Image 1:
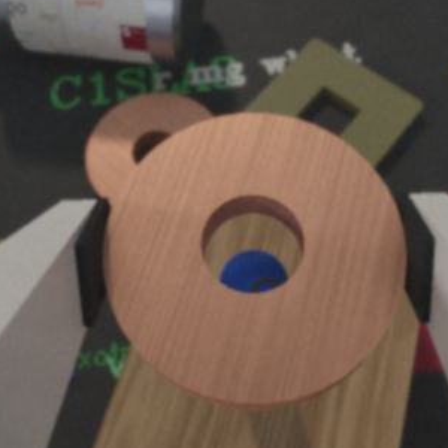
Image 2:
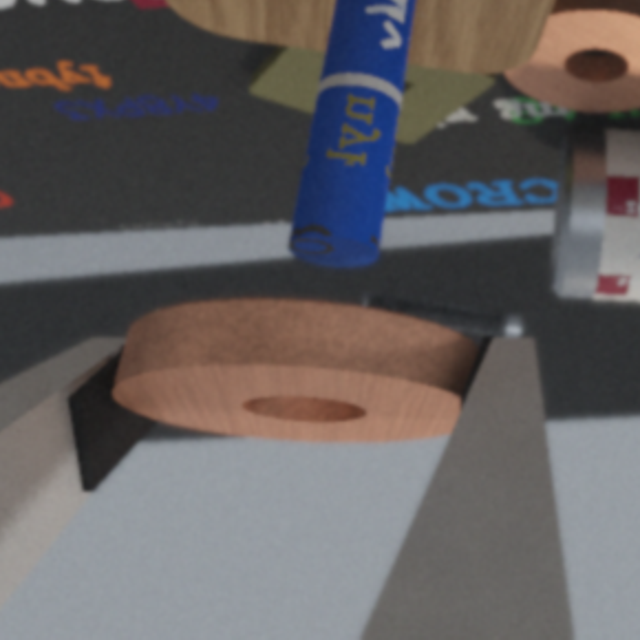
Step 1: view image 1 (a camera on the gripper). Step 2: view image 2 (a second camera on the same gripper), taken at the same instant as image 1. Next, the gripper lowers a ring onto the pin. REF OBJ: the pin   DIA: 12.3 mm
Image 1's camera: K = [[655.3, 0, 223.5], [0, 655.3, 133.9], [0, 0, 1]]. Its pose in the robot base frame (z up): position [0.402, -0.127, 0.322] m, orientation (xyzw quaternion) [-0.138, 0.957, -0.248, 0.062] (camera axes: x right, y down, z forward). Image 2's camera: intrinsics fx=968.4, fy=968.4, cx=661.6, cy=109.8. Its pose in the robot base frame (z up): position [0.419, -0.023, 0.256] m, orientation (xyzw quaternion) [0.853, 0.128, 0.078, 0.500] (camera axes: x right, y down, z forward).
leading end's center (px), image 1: [253, 258]
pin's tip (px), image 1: [254, 282]
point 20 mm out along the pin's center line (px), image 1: [252, 244]
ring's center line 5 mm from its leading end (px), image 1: [252, 248]
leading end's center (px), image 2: [315, 351]
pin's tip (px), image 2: [333, 251]
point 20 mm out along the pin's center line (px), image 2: [309, 396]
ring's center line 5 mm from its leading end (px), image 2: [309, 389]
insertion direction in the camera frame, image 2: [0.00, -0.87, 0.49]
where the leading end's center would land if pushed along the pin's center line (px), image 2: [332, 251]
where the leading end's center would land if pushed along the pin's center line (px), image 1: [254, 284]

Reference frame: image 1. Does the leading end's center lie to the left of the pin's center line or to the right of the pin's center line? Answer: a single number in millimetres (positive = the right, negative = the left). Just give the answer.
0

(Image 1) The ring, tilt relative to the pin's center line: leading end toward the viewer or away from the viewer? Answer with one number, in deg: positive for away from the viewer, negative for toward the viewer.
+0.2

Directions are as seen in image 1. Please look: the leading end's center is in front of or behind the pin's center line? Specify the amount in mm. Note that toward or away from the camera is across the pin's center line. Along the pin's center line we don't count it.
0 mm
